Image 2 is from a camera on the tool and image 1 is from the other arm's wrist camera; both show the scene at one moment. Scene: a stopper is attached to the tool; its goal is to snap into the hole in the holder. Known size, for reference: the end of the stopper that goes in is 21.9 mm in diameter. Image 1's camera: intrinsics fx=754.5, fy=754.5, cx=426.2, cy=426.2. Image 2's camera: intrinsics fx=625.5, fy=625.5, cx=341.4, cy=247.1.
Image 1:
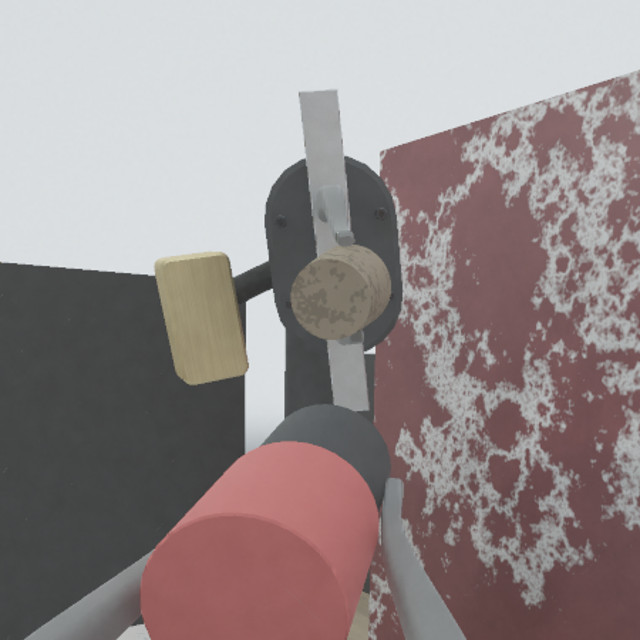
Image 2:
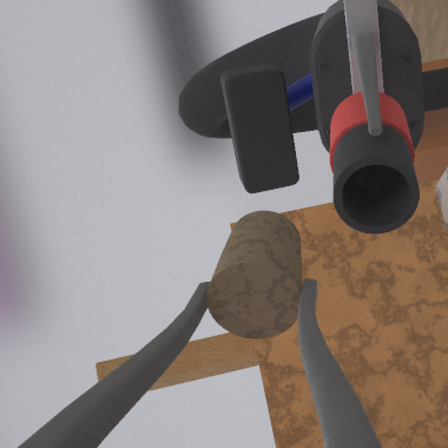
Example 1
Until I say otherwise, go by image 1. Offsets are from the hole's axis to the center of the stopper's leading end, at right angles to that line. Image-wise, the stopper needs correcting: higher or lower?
Lower
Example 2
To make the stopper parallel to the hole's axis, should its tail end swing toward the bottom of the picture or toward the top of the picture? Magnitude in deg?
0 degrees
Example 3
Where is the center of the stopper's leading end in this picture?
(330, 300)
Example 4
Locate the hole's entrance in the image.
(328, 464)
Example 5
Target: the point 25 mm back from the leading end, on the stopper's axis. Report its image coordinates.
(348, 287)
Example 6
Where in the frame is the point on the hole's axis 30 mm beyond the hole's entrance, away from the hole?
(351, 425)
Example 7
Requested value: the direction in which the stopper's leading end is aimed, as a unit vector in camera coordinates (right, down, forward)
[-0.08, 0.30, -0.95]
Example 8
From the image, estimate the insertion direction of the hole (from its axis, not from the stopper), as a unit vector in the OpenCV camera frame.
[-0.08, 0.30, -0.95]
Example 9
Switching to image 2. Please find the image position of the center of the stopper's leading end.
(265, 241)
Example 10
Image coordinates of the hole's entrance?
(376, 196)
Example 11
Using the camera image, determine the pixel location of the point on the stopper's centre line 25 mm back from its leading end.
(255, 293)
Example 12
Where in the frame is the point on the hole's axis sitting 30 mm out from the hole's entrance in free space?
(381, 244)
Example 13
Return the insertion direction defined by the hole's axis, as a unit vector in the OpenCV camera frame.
[0.00, -0.52, 0.85]
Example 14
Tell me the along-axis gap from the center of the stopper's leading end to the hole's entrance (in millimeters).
28.9 mm
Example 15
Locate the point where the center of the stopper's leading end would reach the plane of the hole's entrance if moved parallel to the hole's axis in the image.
(274, 195)
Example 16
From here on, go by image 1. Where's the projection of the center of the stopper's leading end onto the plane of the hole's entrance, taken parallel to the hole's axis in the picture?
(303, 318)
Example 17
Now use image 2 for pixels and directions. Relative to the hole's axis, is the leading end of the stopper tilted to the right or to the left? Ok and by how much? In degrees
0 degrees
